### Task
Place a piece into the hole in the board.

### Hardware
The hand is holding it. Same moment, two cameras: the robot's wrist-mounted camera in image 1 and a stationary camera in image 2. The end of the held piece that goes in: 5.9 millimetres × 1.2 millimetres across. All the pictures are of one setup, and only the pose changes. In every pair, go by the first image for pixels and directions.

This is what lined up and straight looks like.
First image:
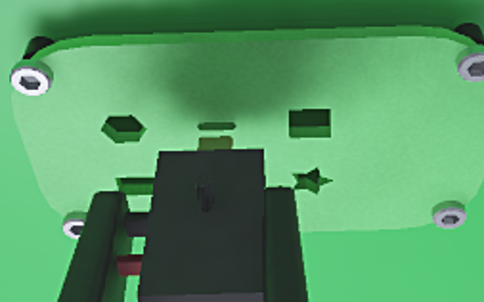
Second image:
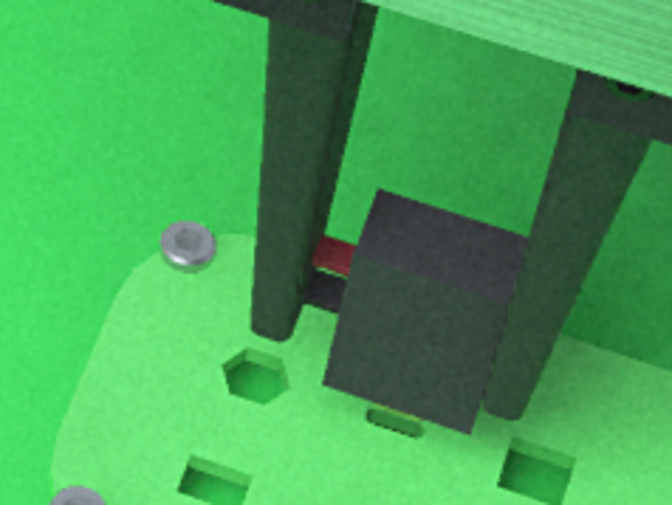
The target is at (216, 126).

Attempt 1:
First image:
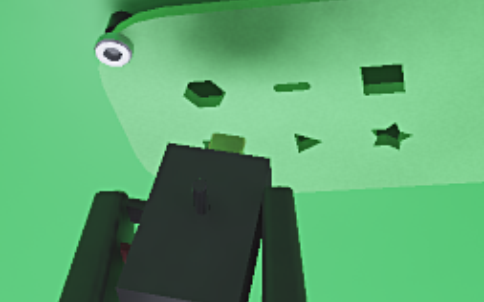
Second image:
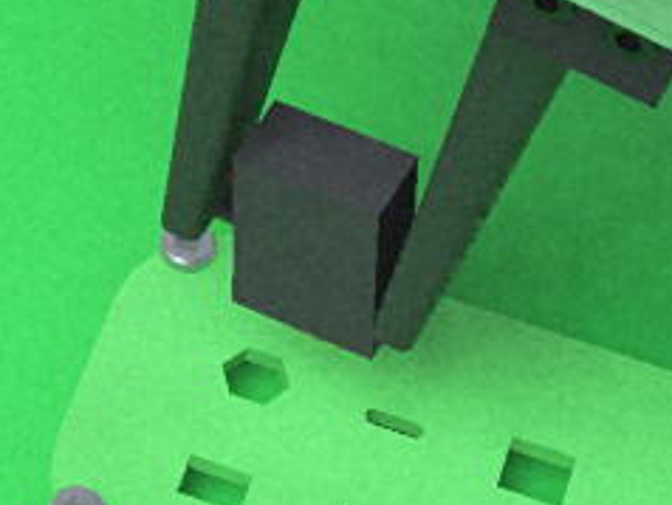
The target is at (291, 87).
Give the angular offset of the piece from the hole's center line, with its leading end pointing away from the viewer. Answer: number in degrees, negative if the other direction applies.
-1
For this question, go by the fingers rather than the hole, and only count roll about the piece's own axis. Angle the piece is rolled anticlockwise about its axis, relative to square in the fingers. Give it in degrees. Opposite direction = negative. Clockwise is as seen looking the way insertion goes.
-2
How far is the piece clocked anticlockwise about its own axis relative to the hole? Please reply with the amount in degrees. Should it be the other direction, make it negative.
-11
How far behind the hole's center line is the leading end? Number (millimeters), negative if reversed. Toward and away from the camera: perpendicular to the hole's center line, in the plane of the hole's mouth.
2.2

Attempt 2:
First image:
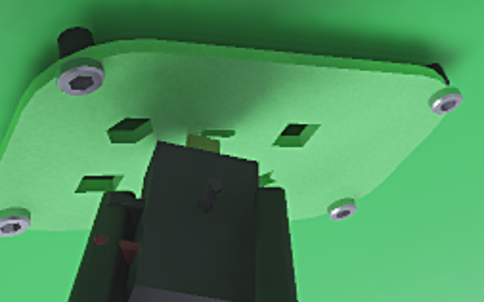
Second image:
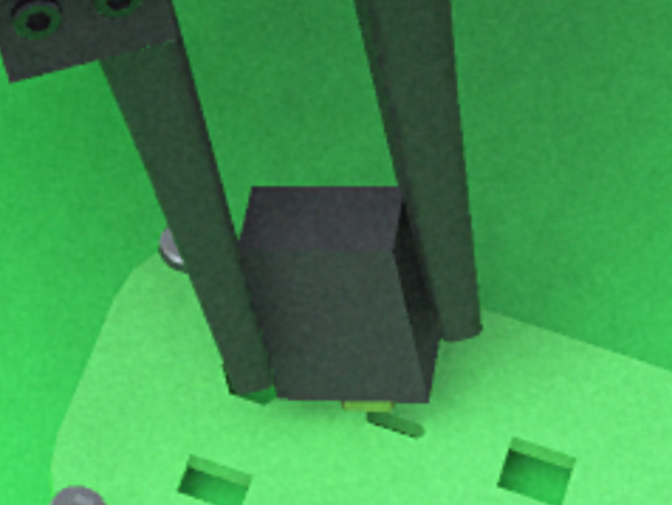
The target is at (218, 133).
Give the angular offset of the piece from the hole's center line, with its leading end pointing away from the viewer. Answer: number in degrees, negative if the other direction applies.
12
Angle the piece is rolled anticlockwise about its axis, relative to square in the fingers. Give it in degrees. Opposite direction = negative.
-21
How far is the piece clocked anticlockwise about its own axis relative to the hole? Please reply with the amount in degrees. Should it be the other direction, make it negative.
8
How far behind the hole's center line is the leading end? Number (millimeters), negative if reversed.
-1.8
